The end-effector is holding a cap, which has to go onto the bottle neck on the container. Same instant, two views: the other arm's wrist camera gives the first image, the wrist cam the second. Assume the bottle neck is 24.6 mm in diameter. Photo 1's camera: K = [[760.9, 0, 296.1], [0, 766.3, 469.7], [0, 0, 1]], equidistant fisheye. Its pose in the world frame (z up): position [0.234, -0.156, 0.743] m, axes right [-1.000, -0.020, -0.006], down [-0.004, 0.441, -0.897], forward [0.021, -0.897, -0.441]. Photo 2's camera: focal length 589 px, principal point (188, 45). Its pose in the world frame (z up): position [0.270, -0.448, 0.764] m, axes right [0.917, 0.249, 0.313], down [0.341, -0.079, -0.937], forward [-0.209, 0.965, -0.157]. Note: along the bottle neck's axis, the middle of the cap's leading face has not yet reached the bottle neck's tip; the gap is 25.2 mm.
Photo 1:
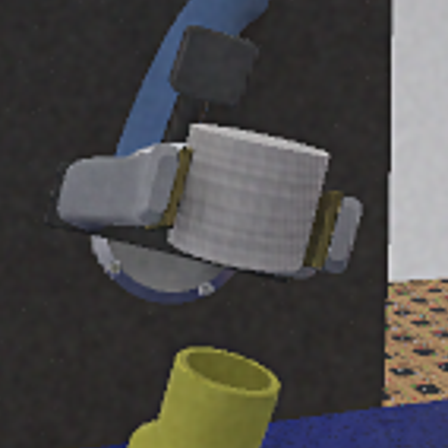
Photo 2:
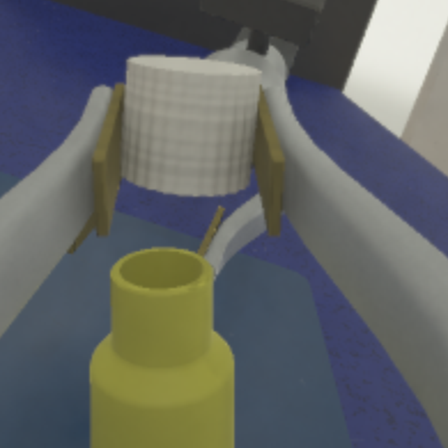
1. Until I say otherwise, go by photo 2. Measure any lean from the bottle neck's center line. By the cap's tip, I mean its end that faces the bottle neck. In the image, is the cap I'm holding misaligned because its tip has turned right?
No

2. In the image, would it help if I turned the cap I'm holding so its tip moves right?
Yes

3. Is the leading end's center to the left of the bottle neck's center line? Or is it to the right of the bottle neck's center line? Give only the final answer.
right

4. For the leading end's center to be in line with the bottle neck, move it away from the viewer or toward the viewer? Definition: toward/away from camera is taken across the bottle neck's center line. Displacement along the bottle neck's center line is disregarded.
away

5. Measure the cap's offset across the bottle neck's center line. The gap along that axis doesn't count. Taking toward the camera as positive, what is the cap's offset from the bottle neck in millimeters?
5.9 mm
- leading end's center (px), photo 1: (235, 250)
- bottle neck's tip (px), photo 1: (229, 369)
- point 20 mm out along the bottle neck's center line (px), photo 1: (256, 286)
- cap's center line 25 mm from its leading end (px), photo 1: (260, 139)
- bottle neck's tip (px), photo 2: (161, 268)
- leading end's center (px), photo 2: (184, 173)
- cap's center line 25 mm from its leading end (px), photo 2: (194, 65)
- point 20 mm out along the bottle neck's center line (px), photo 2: (161, 187)
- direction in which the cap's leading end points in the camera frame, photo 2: [-0.09, 0.99, 0.08]
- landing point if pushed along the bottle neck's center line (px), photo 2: (184, 279)
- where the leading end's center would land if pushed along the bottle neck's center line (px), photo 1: (202, 354)

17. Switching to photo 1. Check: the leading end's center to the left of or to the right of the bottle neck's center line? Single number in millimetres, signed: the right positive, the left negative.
-6.7

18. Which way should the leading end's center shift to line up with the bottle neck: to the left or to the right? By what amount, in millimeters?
right, 6.7 mm
